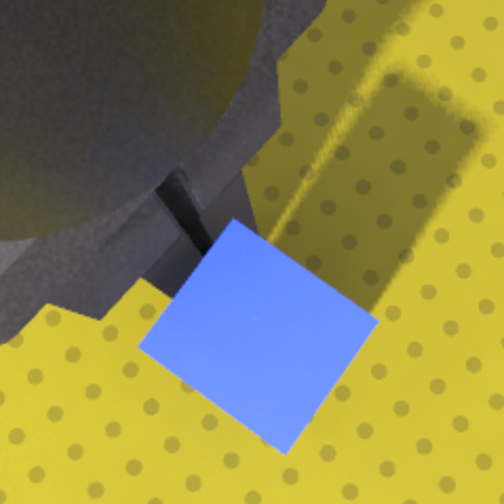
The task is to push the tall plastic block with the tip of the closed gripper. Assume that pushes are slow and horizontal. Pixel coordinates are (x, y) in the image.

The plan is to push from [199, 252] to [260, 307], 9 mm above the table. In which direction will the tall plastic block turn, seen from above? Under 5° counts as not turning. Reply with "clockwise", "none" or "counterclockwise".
clockwise
